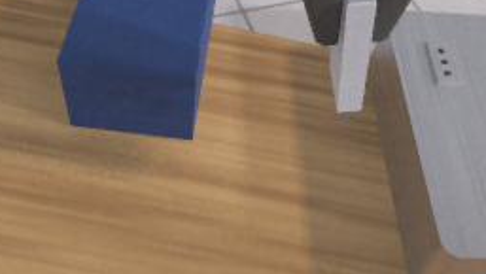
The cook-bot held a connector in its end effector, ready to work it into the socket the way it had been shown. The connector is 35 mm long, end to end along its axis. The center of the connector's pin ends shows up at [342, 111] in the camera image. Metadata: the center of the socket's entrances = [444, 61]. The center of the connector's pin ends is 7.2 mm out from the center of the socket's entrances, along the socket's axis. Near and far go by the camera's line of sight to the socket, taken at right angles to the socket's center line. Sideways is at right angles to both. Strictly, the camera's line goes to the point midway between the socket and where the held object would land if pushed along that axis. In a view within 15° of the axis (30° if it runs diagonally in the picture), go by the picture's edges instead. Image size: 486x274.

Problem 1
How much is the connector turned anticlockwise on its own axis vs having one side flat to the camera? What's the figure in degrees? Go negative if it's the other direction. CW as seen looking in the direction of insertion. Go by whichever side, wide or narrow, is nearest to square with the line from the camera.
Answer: +12.4
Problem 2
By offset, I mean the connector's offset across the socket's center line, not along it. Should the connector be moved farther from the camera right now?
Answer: Yes
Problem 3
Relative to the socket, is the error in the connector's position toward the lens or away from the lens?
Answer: Toward the lens
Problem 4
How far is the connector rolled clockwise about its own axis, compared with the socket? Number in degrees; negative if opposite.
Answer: 0.0
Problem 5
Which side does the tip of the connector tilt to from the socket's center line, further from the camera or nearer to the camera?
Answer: further
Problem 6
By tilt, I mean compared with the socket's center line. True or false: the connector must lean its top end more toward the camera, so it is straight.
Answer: False
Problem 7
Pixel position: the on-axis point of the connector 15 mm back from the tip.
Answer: [347, 61]
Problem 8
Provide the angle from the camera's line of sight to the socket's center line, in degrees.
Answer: 47.4
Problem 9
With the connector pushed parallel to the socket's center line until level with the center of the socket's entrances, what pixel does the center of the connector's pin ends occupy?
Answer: [334, 132]
